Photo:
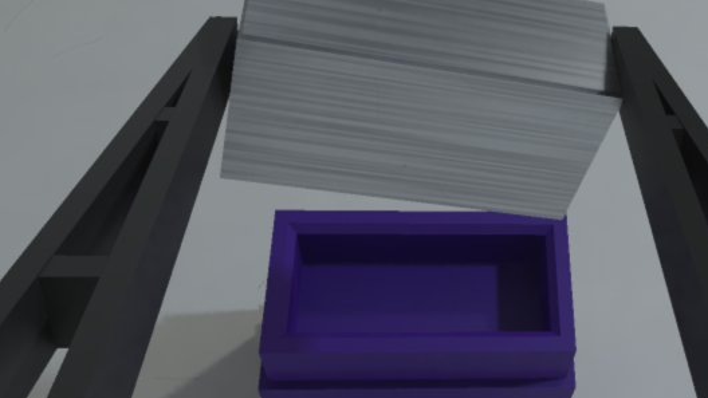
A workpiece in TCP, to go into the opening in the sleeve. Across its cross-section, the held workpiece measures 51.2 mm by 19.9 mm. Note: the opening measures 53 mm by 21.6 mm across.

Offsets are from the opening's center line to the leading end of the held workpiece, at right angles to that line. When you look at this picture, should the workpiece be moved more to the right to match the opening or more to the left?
right
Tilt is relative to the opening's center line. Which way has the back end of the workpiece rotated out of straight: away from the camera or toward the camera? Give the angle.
Away from the camera, 10°
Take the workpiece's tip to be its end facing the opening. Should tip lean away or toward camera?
away
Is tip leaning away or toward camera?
toward
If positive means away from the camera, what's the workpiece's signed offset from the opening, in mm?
-3.9 mm
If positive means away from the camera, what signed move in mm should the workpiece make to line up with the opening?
+3.9 mm
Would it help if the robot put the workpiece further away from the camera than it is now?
Yes
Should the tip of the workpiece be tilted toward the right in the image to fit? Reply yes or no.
yes
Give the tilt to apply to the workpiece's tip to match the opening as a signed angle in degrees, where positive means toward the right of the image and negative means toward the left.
+12°
